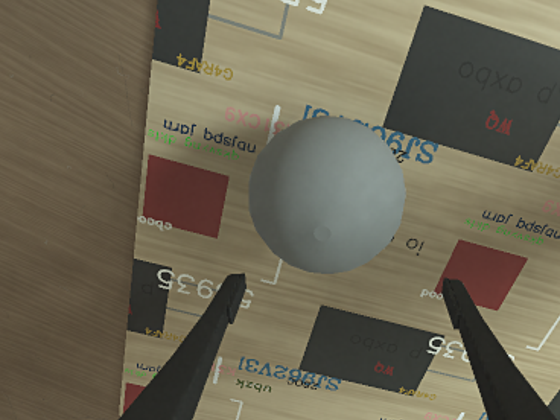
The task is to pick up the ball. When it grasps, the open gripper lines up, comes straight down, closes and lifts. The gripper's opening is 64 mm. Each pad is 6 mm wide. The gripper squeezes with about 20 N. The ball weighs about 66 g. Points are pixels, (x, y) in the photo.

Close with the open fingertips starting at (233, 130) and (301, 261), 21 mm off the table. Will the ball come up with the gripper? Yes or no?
No
